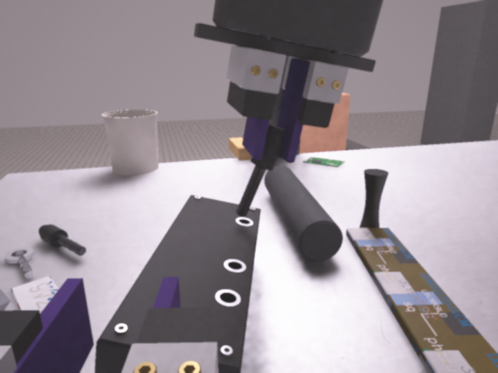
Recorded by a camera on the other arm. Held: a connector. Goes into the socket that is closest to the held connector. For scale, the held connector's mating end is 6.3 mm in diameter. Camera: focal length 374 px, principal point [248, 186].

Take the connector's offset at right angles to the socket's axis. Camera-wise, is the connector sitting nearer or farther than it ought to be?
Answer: nearer
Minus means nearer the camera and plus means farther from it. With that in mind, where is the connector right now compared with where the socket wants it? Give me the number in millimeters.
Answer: -4.5 mm
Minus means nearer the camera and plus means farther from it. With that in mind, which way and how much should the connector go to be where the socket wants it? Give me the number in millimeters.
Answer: +4.5 mm
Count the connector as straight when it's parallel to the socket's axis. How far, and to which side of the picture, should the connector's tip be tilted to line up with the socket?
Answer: 11° to the right
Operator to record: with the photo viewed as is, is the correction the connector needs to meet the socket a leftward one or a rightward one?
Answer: Rightward
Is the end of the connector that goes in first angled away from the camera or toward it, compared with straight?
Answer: toward
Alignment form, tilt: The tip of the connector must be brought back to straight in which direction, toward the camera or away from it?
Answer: The tip must be brought back 5° away from the camera.
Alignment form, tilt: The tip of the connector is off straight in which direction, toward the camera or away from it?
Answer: The tip is off straight by 5° toward the camera.
